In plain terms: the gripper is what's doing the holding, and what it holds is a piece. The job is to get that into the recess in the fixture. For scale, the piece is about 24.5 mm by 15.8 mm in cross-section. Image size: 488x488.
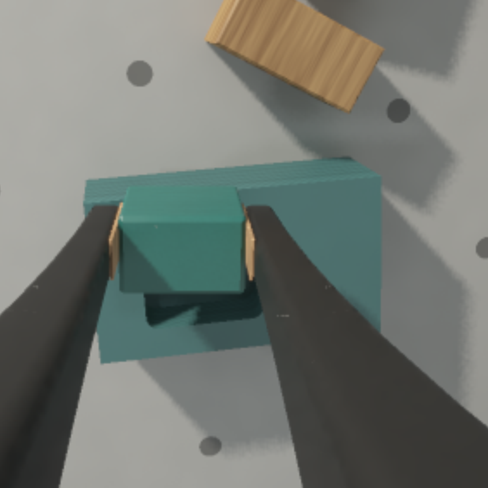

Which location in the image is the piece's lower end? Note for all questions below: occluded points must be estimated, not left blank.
(182, 218)
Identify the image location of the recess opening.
(203, 285)
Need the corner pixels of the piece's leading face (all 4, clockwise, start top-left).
(132, 188), (232, 189), (231, 248), (132, 247)
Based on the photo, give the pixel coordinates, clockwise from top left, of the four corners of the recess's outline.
(139, 251), (261, 239), (264, 317), (146, 330)
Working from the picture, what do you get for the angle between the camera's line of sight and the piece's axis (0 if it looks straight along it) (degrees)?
17 degrees
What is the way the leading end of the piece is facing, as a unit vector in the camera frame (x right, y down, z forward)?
[-0.01, -0.26, 0.97]
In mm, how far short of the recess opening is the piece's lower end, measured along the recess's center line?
3 mm
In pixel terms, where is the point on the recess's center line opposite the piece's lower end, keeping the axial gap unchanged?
(205, 289)
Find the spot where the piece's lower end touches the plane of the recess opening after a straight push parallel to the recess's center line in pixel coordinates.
(180, 215)
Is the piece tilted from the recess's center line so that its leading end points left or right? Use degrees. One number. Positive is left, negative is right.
-6
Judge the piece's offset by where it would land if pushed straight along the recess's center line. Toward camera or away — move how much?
18 mm away from the camera.
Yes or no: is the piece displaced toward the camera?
Yes
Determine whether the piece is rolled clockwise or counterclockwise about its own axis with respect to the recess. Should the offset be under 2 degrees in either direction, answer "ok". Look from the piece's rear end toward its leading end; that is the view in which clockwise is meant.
Clockwise
